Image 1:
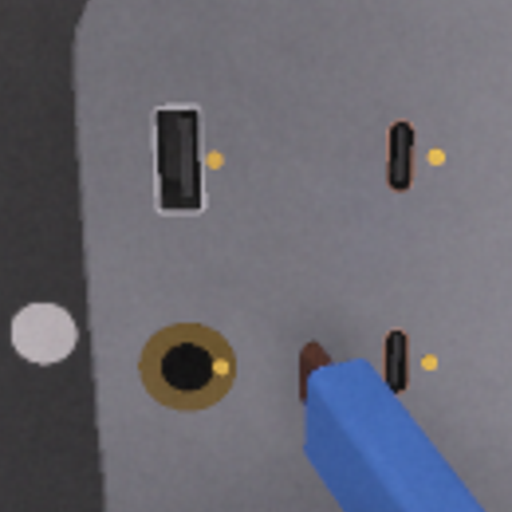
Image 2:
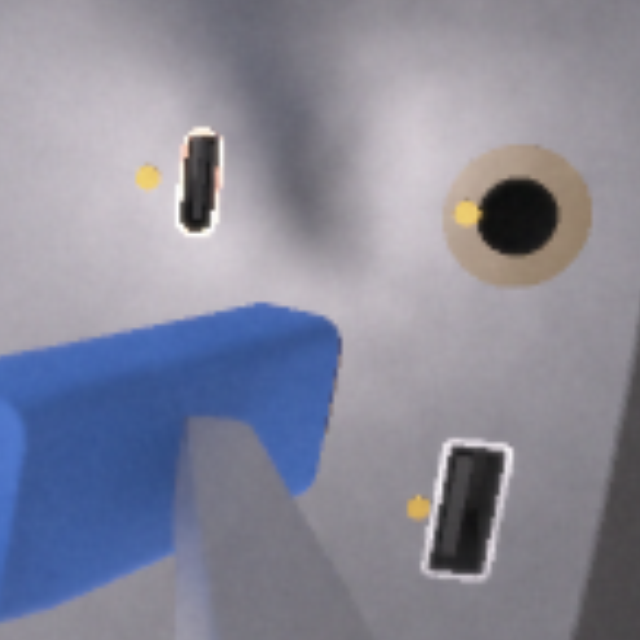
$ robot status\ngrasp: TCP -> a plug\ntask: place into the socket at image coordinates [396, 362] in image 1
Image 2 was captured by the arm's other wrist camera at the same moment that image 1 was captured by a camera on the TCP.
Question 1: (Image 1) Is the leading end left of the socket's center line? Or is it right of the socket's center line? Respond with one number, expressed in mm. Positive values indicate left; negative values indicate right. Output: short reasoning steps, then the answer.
Leading end at [308, 370], socket at [396, 362]
Gap along the axis ≈ 19.0 mm
Pushed straight in, it lands at [304, 304]
Its miss has a component of 83.6 px left
Scale that way ≈ 8.16 px/mm
Offset = 83.6 / 8.16 = 10.2 mm
Answer: 10.2

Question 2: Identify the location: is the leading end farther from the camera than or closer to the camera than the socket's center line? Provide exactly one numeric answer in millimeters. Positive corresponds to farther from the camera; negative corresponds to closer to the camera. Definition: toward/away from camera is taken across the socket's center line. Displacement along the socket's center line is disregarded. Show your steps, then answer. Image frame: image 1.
Image 1: leading end at [308, 370], socket at [396, 362]
Image 2: leading end at [320, 383], socket at [199, 183]
Let g be the gap along the axis, d the offset away from image 1's camera, and s the offset to the right in image 1
s ≈ -10.2 mm
In image 1 it looks -1.0 mm out along the axis: 0.42 g + 0.9 d + 0.06 s = -1.0
In image 2 it looks 11.0 mm out along the axis: 0.31 g - 0.9 d + 0.31 s = 11.0
Solving: g = 18.9 mm, d = -9.2 mm
Answer: -9.2

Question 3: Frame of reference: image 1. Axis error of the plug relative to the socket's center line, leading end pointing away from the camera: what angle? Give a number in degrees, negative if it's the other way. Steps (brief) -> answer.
Leading end at [308, 370]
20 mm back along its center line: [388, 480]
If it were straight, that would be at [315, 455]
The difference has a component of 43.6 px farther from the camera
At about 8.74 px/mm, that's 43.6 / 8.74 = 5.0 mm
Its back end leans asin(5.0 / 20) = 14° that way, so its leading end points closer to the camera
Answer: -14

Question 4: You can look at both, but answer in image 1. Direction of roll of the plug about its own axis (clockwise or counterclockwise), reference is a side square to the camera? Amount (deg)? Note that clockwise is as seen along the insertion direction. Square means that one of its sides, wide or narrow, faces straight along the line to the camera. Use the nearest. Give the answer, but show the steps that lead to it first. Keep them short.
Across its leading end, its midline runs from [298, 373] to [319, 368]
Square to the camera, that would run from [299, 377] to [318, 364]
So it's rolled about 30° clockwise
Answer: clockwise, 30°
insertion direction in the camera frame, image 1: [-0.10, -0.55, 0.83]
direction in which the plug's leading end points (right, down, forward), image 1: [-0.46, -0.65, 0.60]
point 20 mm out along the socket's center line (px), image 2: [171, 266]
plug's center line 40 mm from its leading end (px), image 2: [20, 483]
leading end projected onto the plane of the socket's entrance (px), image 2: [327, 290]
